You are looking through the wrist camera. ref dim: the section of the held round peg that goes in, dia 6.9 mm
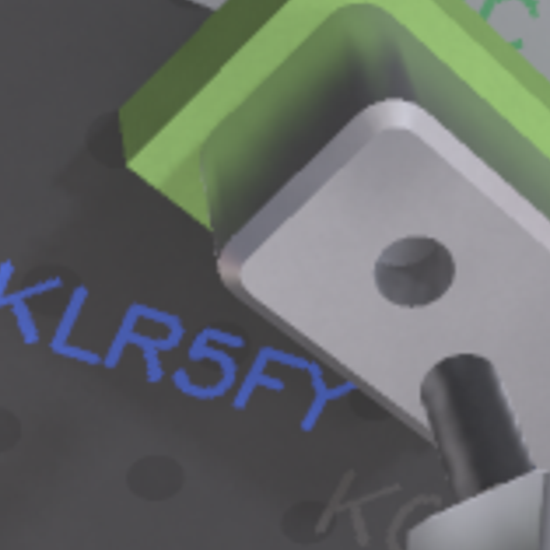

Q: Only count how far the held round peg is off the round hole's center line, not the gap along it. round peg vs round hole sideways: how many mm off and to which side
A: 0.8 mm, right
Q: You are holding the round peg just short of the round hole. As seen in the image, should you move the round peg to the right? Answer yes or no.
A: No
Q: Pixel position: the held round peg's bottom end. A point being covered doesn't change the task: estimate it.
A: (461, 388)
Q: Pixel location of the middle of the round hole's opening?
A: (414, 272)
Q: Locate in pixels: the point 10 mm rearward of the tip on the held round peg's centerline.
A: (486, 460)
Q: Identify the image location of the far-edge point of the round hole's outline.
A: (425, 305)
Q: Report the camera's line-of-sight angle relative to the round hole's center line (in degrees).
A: 32
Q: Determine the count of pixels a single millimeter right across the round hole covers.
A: 11.2
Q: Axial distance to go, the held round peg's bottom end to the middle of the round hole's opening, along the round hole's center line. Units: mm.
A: 19.9 mm
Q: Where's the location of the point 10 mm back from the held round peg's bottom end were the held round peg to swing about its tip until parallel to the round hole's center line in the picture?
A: (483, 458)
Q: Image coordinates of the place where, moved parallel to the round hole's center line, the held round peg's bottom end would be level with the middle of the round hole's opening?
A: (421, 265)
